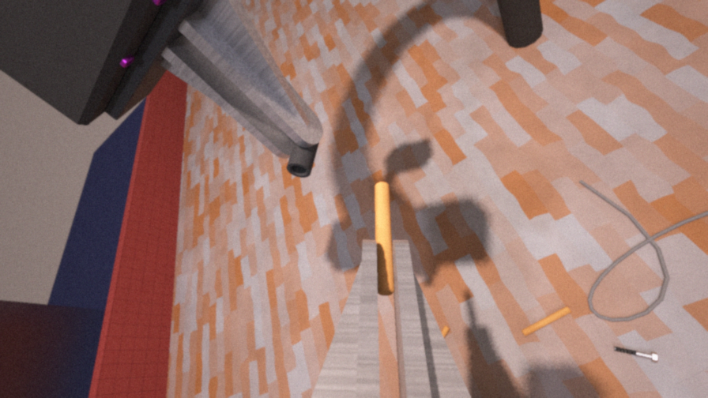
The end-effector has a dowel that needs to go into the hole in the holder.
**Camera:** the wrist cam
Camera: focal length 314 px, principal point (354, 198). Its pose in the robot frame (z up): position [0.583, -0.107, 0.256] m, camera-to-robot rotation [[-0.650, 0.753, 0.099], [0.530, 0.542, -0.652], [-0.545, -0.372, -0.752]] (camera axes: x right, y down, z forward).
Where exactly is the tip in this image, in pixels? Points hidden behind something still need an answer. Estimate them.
(382, 185)
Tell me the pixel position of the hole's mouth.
(298, 170)
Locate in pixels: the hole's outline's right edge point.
(305, 172)
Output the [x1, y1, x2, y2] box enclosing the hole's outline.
[291, 166, 305, 174]
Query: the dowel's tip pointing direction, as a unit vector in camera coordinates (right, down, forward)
[0.03, -0.79, 0.62]
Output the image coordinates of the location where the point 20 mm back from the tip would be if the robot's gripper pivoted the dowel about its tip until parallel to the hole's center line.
(375, 231)
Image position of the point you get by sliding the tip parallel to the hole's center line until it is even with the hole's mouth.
(382, 180)
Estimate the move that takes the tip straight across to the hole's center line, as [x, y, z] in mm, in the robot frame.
[19.3, -22.8, 17.8]
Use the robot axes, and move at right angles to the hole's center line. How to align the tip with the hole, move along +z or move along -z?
+z
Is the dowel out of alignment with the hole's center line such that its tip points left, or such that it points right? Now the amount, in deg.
6 degrees left
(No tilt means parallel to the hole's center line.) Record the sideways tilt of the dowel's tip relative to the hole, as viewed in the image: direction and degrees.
Left, 6°
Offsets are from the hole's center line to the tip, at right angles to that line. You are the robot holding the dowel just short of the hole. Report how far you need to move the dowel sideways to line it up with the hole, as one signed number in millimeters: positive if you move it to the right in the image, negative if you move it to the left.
-34.2 mm
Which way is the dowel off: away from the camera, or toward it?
toward
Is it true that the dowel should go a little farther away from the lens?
Yes
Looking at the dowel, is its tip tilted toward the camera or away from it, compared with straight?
away
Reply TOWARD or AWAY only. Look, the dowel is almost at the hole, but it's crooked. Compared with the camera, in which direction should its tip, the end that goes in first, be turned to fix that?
TOWARD
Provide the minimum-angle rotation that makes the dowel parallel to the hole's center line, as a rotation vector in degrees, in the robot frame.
[-1, 3, -11]
